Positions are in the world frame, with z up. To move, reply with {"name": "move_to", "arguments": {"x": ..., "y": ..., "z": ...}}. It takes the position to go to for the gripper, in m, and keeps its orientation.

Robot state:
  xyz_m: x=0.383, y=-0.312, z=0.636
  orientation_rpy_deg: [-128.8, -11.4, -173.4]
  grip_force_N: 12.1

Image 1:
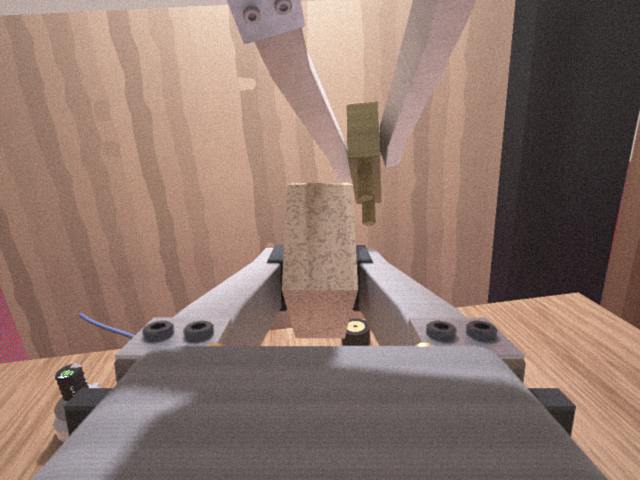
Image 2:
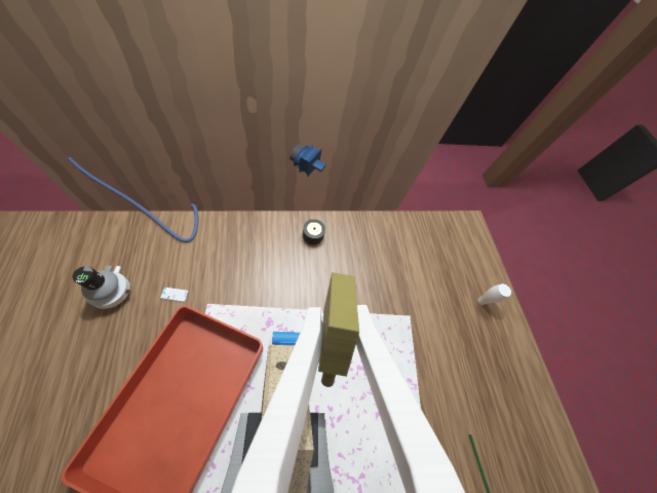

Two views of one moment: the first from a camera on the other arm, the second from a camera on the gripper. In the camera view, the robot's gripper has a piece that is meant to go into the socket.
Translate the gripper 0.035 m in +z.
{"name": "move_to", "arguments": {"x": 0.383, "y": -0.312, "z": 0.671}}
